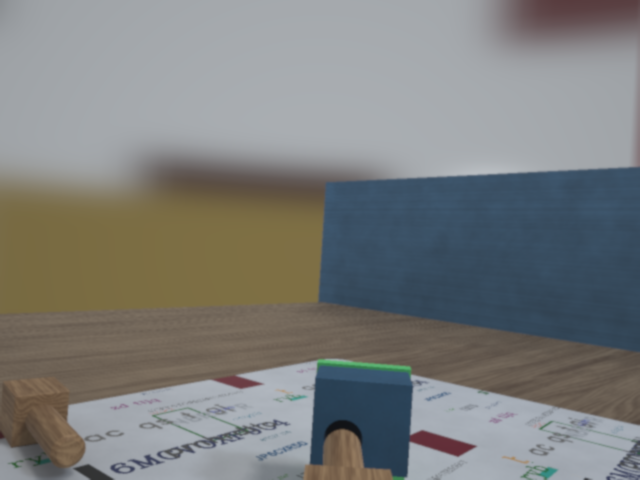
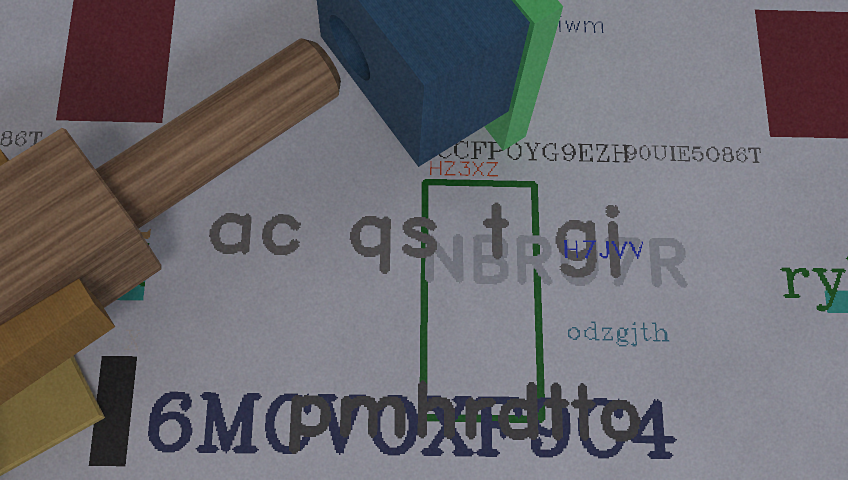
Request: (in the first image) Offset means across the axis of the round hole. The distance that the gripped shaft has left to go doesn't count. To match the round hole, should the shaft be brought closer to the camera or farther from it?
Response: Closer
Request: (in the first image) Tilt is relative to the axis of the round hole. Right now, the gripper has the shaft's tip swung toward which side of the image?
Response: Left
